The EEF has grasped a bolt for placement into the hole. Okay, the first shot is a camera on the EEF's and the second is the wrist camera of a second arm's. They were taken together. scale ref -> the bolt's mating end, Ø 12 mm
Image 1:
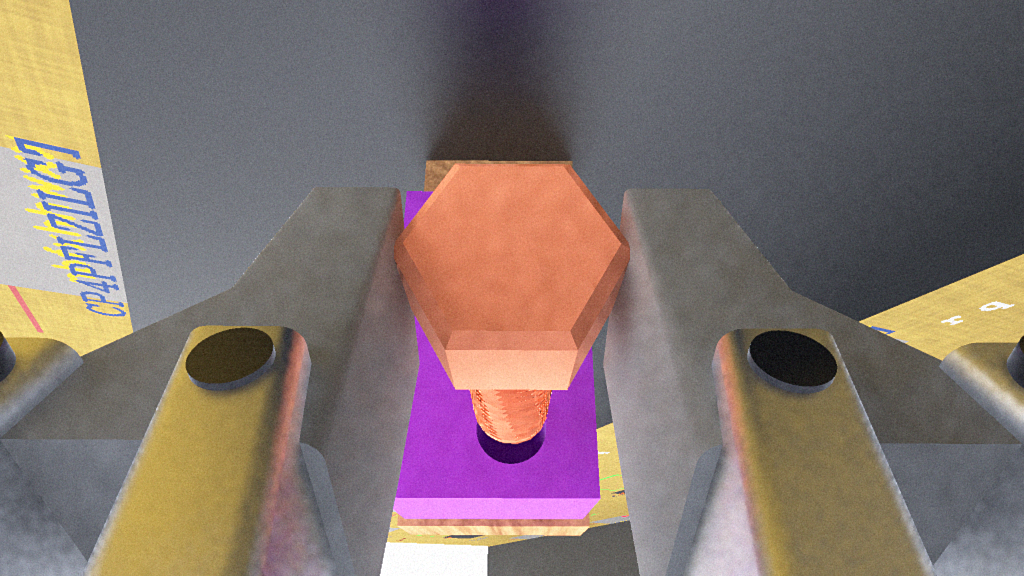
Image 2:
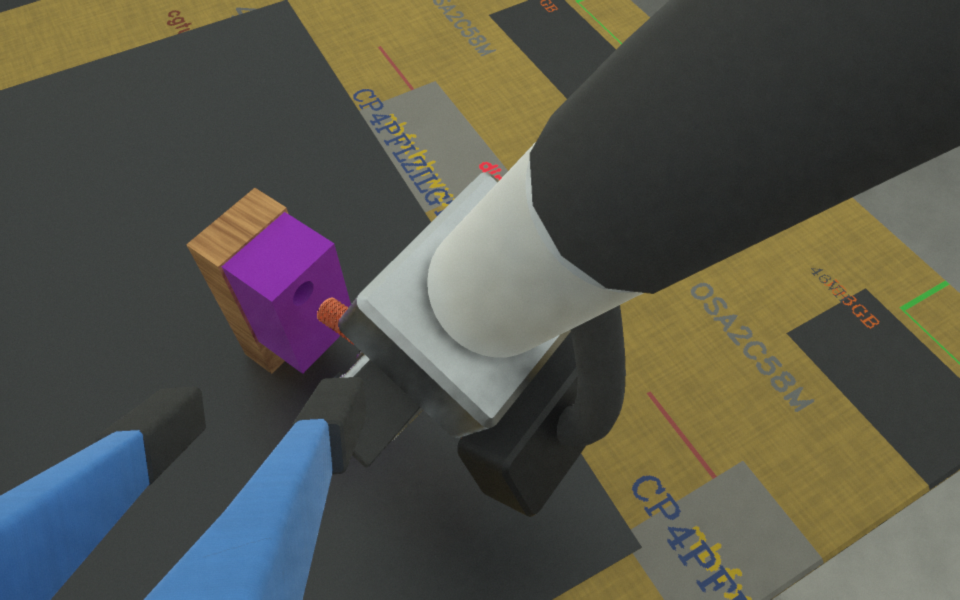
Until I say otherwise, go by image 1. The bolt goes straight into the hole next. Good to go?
Yes. It's lined up and straight, so guide it straight in.
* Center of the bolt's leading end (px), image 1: (511, 407)
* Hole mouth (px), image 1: (511, 428)
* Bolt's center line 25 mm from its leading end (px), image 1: (511, 352)
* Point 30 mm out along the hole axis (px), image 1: (511, 374)
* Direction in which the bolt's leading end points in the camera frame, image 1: [0.00, 0.44, 0.90]
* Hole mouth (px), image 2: (303, 293)
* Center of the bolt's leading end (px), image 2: (325, 308)
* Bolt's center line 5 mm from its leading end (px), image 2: (334, 314)
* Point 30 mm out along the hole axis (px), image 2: (354, 328)
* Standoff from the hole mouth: 13.5 mm
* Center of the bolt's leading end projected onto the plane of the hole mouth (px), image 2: (303, 293)
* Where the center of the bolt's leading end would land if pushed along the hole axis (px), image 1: (511, 428)
